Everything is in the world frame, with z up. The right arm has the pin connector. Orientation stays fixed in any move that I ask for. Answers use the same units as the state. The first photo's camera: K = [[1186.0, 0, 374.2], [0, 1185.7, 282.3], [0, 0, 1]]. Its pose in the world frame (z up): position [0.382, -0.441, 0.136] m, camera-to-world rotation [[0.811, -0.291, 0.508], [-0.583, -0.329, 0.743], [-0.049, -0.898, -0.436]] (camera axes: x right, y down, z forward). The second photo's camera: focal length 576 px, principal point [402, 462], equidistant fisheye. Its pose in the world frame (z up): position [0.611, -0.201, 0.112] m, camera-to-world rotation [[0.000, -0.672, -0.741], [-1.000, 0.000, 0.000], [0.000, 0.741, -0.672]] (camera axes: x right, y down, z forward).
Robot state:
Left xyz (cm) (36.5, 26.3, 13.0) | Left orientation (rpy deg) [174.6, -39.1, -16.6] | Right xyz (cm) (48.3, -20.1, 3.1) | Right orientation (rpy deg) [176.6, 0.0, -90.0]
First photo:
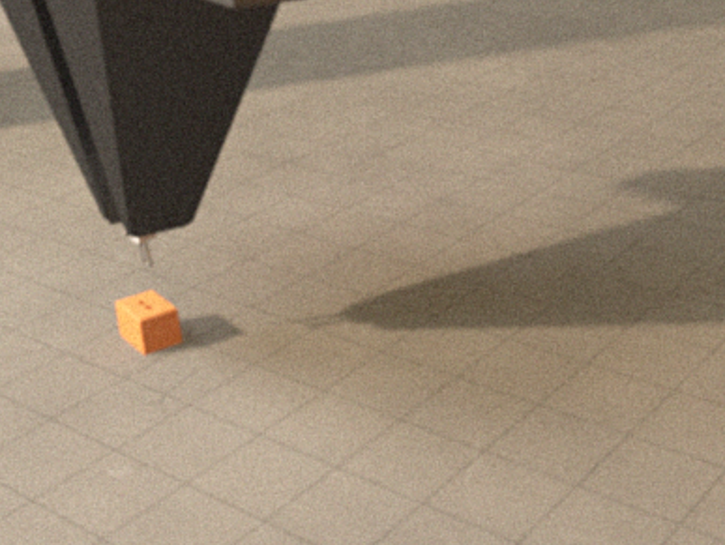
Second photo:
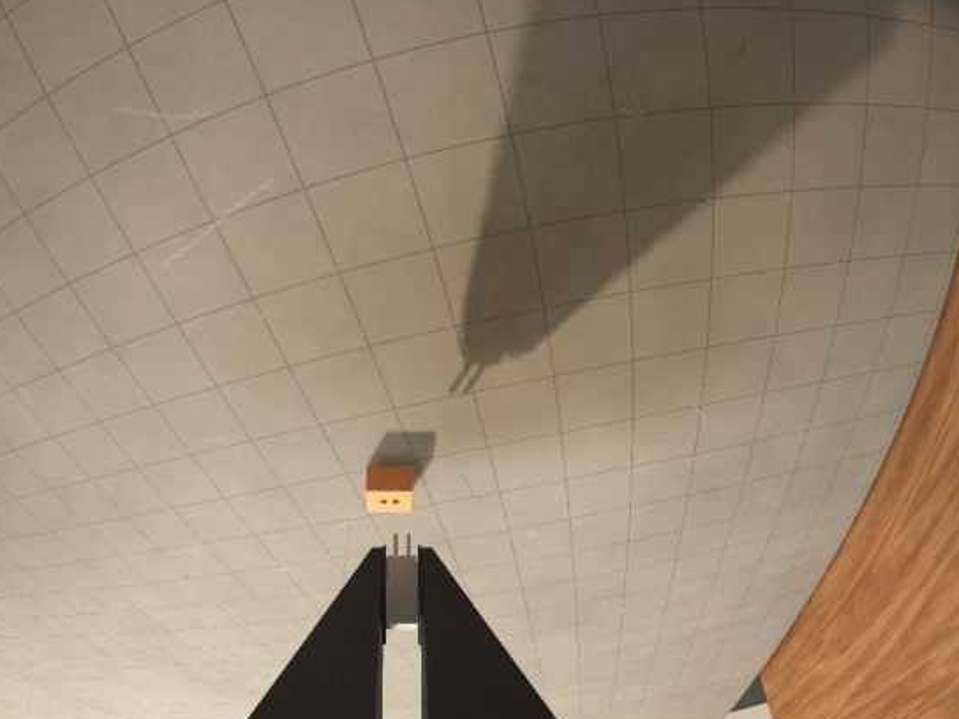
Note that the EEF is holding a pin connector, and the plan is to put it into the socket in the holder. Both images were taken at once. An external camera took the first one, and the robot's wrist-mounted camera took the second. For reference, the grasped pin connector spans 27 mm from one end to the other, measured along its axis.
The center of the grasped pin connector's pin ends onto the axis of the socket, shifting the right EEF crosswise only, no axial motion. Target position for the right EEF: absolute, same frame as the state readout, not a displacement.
(48.3, -19.7, 3.1)

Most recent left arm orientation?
[174.6, -39.1, -16.6]
